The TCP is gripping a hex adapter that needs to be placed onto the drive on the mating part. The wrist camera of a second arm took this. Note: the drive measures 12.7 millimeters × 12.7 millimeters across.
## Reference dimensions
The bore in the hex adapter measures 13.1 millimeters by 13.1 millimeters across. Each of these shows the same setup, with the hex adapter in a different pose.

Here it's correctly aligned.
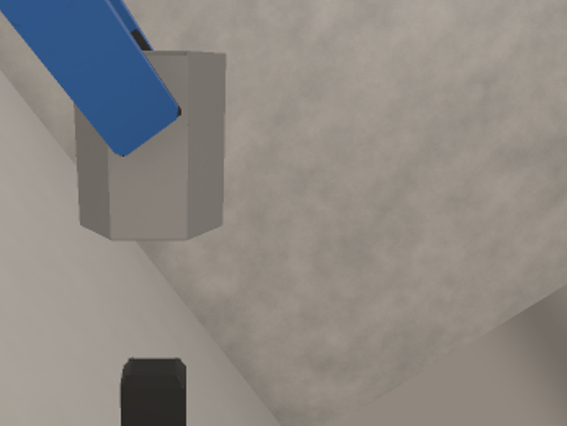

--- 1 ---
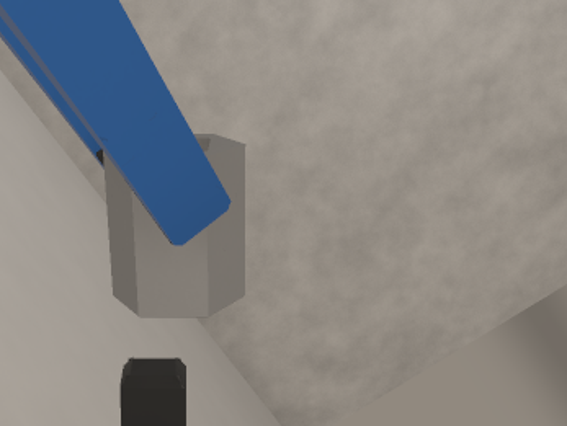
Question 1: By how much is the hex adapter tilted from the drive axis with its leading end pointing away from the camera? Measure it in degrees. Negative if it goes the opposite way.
3

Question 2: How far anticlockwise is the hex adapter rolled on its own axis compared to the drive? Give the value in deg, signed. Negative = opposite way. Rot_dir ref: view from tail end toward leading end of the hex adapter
-4

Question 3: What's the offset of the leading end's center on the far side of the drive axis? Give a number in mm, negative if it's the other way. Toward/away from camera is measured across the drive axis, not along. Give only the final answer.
6.8

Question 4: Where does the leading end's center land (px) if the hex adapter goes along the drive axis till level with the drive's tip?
[178, 353]

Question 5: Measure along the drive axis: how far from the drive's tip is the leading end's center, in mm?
12.1 mm

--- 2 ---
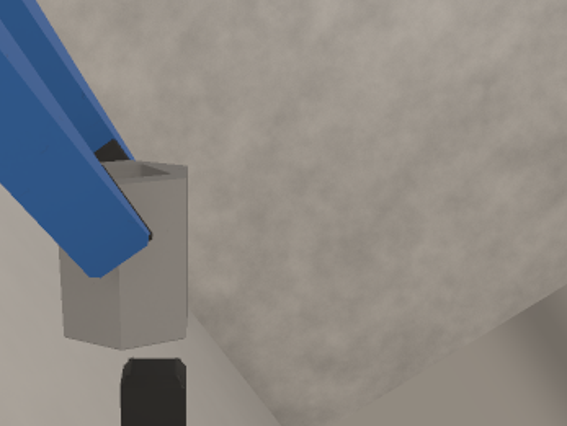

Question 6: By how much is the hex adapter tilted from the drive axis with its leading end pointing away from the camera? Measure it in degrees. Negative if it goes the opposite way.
0

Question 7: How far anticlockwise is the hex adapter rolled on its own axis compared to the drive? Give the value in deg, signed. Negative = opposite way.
28

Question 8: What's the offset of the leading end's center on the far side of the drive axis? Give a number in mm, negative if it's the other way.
0.5

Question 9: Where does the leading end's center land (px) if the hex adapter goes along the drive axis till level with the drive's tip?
[129, 366]

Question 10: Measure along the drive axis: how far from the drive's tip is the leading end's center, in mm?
8.2 mm

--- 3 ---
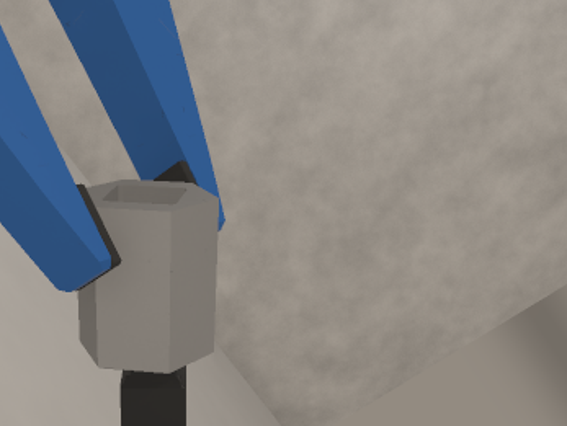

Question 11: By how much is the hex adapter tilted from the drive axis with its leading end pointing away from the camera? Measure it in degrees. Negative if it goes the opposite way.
2

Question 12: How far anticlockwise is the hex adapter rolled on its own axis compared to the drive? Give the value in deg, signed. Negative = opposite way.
-9

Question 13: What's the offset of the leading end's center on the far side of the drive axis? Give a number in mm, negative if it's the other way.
-2.2

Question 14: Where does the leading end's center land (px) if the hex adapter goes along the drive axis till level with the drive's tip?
[146, 370]

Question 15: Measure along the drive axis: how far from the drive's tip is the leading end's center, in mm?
4.8 mm

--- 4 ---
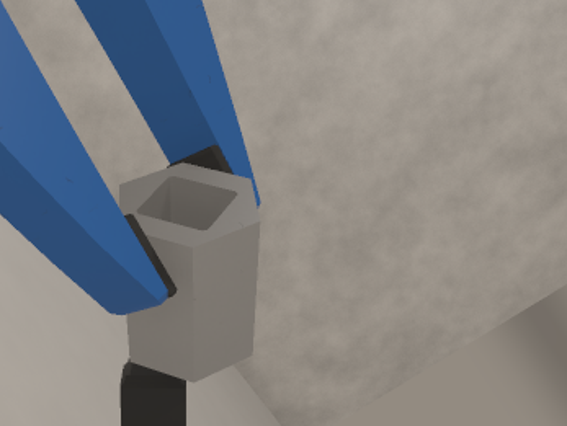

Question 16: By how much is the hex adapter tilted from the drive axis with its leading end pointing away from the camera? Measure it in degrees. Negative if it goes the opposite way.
20

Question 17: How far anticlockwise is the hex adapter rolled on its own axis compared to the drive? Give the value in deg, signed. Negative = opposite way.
-27

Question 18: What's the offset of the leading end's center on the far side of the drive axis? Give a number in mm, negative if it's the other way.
-2.7

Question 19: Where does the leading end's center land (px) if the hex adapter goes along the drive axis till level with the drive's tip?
[189, 371]

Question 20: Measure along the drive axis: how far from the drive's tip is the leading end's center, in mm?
7.2 mm

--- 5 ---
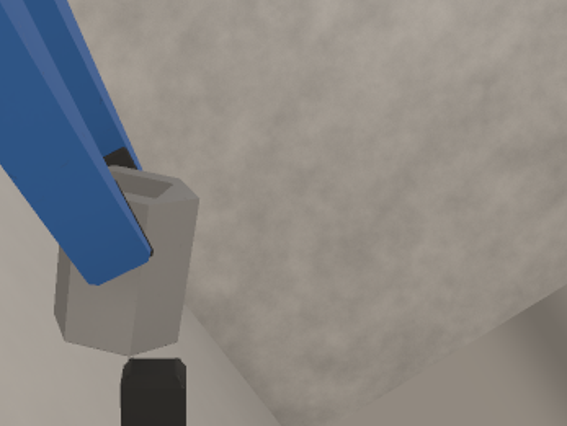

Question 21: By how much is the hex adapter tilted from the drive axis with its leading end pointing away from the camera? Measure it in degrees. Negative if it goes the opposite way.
4

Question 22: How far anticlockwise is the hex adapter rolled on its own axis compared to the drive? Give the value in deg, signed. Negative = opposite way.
-13

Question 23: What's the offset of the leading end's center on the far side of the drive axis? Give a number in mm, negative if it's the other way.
7.2

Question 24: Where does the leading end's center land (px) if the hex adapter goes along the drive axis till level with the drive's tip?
[115, 354]

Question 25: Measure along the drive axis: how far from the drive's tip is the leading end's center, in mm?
5.5 mm
